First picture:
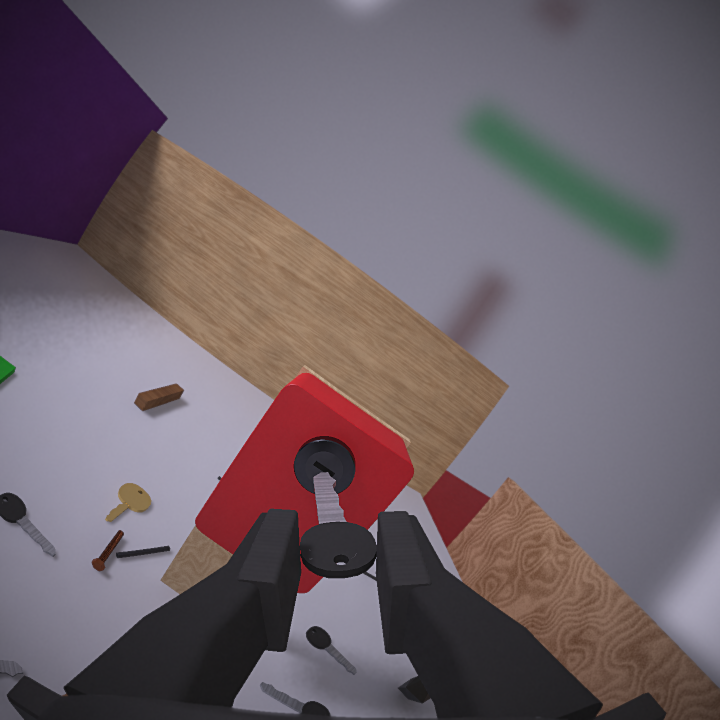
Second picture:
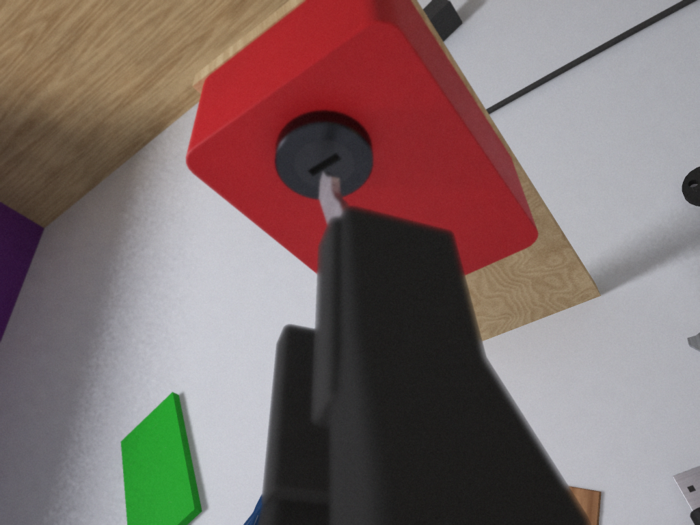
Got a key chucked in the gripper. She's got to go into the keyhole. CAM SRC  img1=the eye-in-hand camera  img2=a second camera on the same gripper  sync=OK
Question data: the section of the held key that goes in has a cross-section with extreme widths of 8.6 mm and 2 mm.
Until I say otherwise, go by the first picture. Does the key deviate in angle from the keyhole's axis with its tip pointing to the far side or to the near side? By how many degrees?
Near side, 5°
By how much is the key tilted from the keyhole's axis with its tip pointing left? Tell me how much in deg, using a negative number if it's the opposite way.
12
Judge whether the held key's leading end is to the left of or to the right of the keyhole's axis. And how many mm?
Right, 0.6 mm
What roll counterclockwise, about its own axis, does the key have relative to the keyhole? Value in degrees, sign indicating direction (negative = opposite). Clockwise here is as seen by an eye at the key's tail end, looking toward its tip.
35
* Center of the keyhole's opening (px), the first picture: [324, 469]
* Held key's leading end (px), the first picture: [324, 474]
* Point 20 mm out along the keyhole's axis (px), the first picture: [318, 491]
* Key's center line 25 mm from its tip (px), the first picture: [331, 515]
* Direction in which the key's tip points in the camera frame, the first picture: [-0.18, -0.21, 0.96]
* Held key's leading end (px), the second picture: [325, 176]
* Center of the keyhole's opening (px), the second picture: [324, 164]
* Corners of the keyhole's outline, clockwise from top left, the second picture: [307, 170], [336, 152], [341, 158], [312, 176]
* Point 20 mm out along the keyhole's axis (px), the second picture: [325, 223]
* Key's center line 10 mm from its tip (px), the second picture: [334, 200]
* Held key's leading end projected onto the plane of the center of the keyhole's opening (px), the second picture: [325, 162]
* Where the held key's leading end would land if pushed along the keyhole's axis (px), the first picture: [325, 469]
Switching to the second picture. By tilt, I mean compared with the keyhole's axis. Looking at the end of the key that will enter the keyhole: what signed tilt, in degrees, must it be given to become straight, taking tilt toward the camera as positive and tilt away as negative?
7°
